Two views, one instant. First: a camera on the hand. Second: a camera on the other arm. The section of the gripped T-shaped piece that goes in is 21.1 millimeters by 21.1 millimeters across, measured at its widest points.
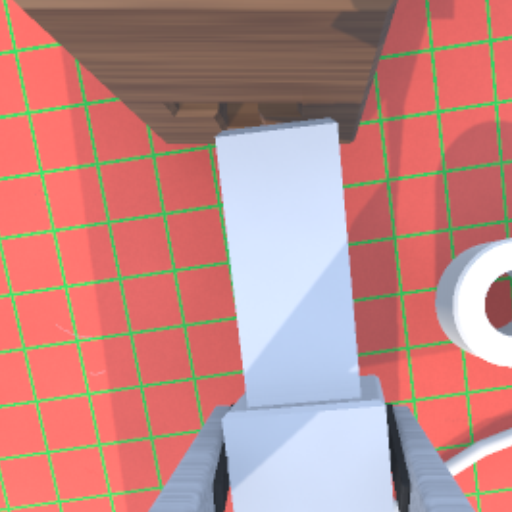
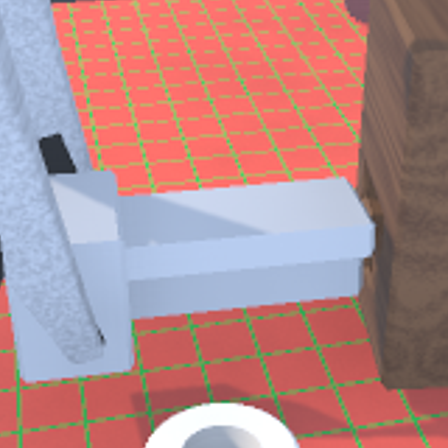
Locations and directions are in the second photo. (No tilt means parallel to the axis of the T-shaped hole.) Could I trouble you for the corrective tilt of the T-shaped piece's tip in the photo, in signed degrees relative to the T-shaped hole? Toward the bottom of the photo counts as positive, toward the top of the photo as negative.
+3°
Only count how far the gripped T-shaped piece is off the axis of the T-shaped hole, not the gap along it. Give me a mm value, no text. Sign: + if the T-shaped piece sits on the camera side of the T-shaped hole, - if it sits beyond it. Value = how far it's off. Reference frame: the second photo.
8.4
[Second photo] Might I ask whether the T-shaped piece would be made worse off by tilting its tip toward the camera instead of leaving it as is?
No
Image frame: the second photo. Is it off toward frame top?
No
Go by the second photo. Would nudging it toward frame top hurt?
No
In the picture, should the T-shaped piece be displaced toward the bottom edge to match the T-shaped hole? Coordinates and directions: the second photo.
No
